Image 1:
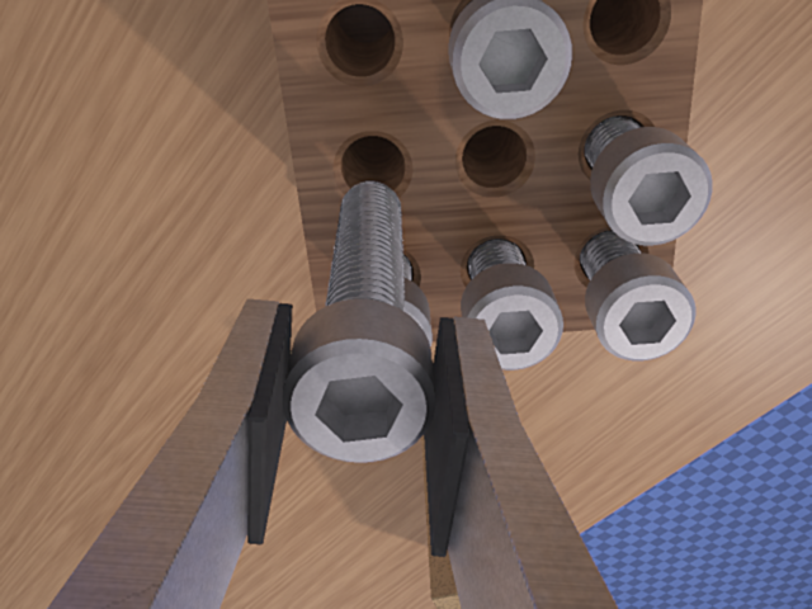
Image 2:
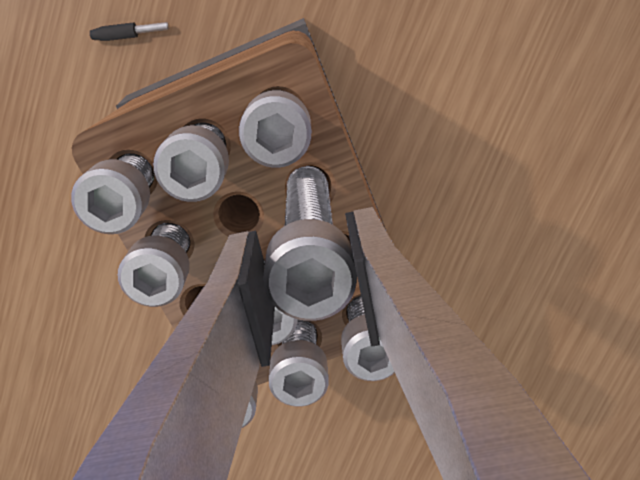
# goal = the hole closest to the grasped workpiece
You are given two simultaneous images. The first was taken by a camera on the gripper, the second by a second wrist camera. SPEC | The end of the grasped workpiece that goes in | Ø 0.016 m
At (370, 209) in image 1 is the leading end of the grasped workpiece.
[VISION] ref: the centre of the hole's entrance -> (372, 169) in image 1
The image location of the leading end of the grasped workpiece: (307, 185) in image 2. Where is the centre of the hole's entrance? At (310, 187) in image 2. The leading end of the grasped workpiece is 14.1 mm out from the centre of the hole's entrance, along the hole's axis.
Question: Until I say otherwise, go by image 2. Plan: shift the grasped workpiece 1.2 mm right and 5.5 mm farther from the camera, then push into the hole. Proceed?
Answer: Yes. It's already straight, so go ahead.
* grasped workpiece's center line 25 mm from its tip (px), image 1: (368, 251)
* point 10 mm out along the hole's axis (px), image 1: (372, 182)
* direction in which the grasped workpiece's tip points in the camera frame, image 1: [-0.01, -0.49, 0.87]
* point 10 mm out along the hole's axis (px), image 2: (310, 194)
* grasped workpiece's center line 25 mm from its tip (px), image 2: (308, 206)
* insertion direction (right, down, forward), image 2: [-0.02, -0.39, 0.92]
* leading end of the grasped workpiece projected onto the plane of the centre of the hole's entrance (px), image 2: (307, 174)
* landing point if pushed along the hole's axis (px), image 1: (372, 189)
